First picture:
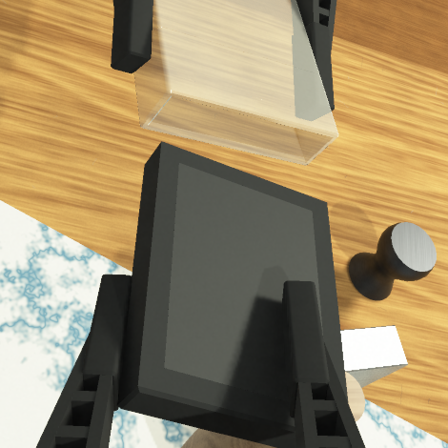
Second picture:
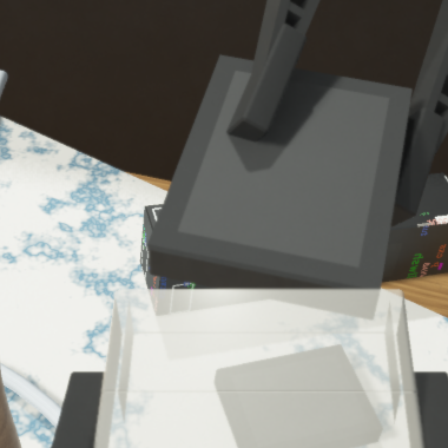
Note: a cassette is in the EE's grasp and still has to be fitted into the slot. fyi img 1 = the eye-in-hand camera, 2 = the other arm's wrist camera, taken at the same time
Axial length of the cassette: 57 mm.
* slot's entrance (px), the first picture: (243, 132)
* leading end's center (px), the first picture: (237, 181)
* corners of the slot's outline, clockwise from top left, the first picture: (172, 99), (328, 138), (305, 160), (151, 124)
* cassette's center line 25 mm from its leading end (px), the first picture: (237, 273)
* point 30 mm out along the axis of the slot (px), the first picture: (268, 244)
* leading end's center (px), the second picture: (260, 285)
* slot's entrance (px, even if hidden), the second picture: (259, 312)
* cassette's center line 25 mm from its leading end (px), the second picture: (286, 187)
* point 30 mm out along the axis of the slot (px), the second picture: (259, 186)
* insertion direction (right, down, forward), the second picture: [0.00, 0.71, -0.70]
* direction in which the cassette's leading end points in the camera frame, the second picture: [-0.21, 0.71, -0.67]
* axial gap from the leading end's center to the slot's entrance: 10.4 mm
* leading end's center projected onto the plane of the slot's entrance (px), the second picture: (260, 331)
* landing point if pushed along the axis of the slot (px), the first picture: (230, 145)

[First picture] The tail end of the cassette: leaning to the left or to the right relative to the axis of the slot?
left

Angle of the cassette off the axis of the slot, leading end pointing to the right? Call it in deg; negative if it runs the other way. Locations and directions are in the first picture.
+9

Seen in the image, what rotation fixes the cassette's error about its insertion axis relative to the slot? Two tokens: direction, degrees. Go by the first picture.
clockwise 3

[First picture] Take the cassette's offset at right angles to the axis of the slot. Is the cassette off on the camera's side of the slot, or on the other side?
the other side

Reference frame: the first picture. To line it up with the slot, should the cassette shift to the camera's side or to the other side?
the camera's side

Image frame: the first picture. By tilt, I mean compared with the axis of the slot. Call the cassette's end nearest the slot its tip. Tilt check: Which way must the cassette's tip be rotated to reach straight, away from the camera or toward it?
The tip must be rotated 9° toward the camera.

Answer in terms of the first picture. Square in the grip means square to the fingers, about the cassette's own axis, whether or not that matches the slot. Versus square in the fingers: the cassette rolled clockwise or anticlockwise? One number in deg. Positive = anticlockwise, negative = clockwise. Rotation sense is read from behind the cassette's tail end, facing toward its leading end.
-27
